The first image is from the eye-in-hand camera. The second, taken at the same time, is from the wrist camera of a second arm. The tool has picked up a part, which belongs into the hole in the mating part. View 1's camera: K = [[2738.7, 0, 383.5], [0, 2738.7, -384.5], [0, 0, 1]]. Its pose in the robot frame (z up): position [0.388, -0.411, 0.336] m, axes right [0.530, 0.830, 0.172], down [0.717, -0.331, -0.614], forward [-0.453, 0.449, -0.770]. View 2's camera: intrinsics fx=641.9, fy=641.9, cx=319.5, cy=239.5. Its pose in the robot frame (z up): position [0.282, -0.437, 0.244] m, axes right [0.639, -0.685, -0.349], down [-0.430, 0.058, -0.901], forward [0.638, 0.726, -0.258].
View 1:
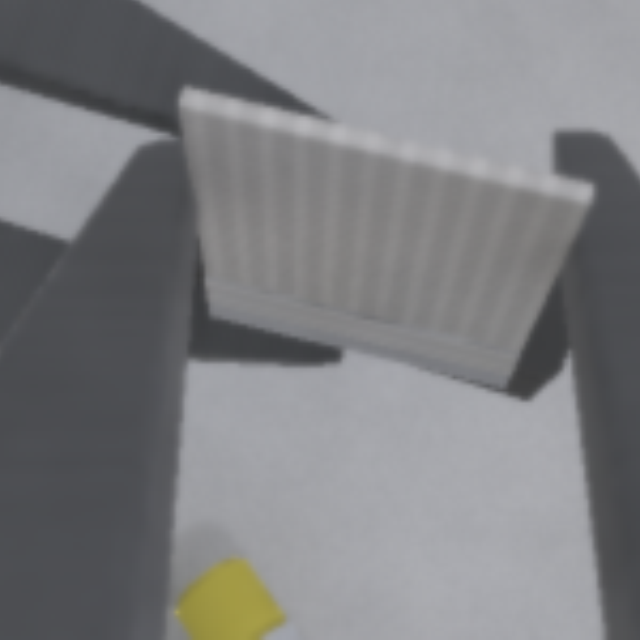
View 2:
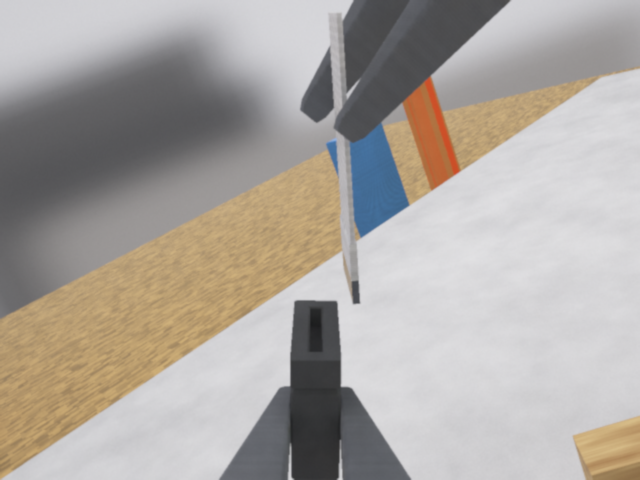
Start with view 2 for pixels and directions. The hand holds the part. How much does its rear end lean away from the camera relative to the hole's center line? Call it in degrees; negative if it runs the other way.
-0.6
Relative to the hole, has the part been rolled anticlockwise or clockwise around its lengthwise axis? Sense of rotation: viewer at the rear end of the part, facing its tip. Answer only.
anticlockwise
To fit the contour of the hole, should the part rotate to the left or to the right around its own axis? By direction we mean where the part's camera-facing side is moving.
left
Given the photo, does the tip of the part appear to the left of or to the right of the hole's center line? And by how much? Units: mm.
6 mm right
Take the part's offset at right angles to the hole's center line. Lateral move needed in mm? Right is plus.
-6 mm
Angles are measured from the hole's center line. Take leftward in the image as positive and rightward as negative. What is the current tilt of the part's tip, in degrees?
-4.5°
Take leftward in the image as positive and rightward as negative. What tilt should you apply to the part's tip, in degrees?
4.5°
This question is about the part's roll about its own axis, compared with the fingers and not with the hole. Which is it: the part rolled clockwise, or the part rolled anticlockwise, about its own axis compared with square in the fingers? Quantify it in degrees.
14.4° clockwise
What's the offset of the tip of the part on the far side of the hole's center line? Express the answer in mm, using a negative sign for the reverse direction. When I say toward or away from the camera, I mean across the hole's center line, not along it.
+1
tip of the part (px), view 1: (359, 340)
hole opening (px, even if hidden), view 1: (383, 241)
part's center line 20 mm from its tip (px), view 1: (369, 265)
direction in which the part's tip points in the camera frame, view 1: [-0.03, 0.40, 0.91]
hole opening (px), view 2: (315, 327)
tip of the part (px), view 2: (351, 284)
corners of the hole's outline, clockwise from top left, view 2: (310, 307), (321, 307), (322, 351), (309, 350)
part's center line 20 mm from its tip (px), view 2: (344, 168)
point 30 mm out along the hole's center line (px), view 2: (316, 154)
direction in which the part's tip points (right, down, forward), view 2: [0.07, 0.94, 0.34]
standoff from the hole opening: 8 mm
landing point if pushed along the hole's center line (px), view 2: (350, 326)
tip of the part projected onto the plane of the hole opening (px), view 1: (358, 352)
